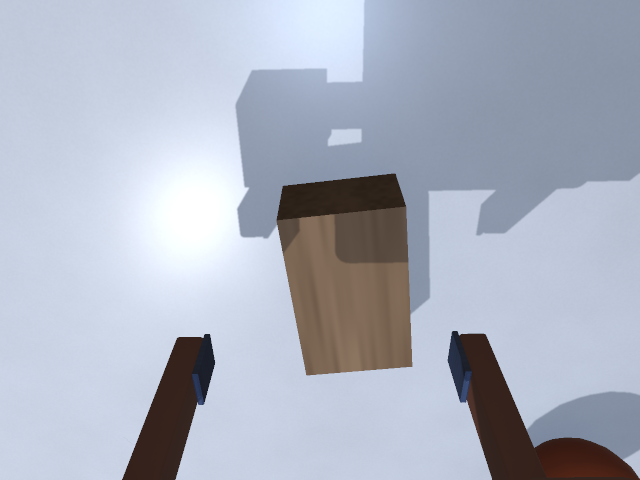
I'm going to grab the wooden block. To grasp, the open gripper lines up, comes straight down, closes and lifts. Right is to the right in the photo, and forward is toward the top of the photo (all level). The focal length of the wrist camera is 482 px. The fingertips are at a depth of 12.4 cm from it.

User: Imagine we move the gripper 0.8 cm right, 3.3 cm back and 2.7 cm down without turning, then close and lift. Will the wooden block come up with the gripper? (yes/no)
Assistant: no
